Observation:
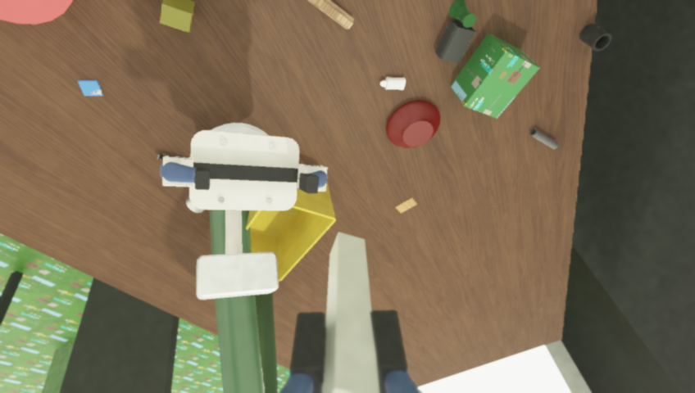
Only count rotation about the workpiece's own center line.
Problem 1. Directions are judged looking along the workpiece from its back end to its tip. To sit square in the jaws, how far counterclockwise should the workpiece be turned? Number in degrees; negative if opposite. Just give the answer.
20
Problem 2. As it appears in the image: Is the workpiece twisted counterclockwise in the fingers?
No
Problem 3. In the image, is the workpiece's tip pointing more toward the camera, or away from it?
Away
